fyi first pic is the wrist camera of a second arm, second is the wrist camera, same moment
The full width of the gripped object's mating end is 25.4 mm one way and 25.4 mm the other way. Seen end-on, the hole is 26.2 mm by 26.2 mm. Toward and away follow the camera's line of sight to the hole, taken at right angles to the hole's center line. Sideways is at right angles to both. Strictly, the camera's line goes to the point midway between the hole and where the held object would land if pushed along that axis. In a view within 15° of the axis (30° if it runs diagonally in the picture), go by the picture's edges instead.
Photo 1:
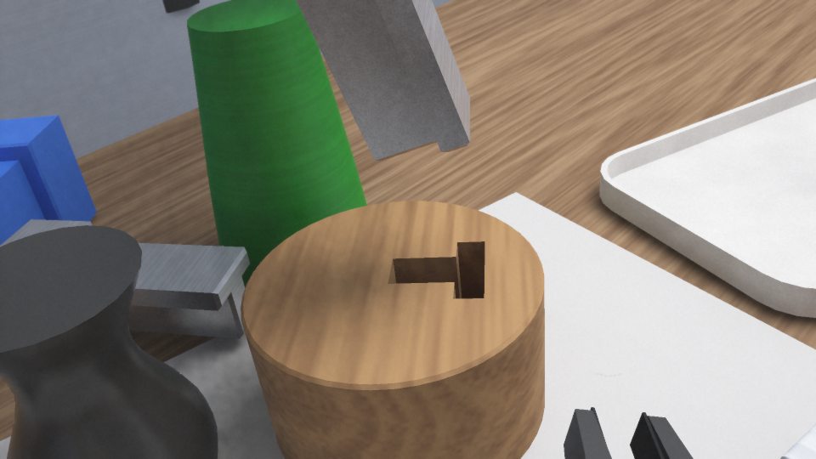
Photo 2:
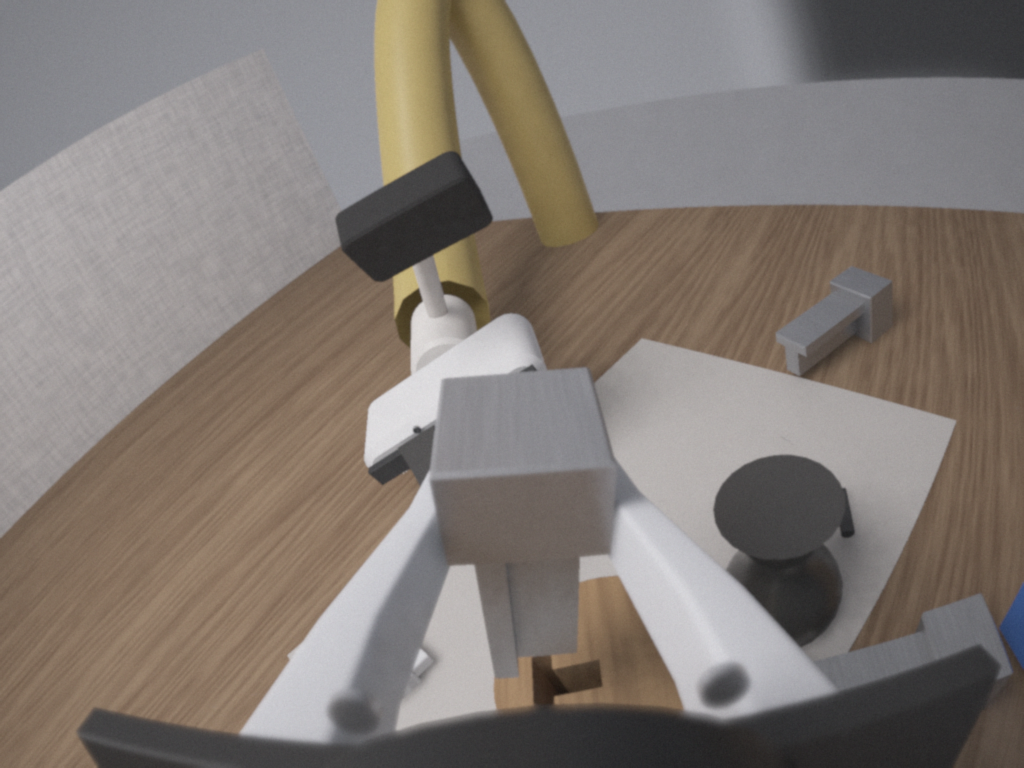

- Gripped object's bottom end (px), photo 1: (424, 138)
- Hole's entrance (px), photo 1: (437, 269)
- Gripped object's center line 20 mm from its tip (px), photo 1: (393, 69)
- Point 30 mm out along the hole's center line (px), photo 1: (427, 174)
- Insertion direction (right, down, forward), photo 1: [0.10, 0.84, 0.54]
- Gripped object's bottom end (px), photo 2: (535, 643)
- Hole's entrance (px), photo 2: (566, 680)
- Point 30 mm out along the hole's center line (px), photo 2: (541, 643)
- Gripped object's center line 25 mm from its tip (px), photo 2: (531, 598)
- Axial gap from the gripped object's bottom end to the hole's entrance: 38.1 mm
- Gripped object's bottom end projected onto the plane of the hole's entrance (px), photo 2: (568, 690)
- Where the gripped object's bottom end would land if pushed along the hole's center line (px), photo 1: (436, 260)

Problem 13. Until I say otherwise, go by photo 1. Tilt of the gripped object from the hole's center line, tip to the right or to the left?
Right

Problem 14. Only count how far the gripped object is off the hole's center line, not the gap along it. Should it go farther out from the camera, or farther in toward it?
Farther in toward the camera, 4.3 mm.

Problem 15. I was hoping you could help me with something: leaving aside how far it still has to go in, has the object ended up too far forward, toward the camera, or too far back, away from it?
back

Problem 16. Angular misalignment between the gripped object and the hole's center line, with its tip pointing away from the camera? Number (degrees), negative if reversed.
-1
